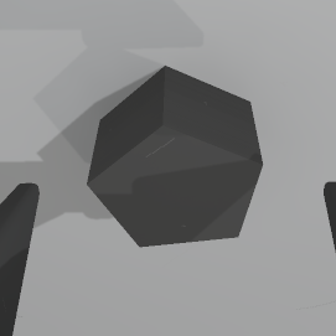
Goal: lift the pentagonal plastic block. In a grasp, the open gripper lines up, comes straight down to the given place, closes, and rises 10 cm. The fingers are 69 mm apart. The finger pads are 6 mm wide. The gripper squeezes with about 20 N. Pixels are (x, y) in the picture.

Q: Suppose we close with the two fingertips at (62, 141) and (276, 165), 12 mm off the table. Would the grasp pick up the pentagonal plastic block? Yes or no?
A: Yes
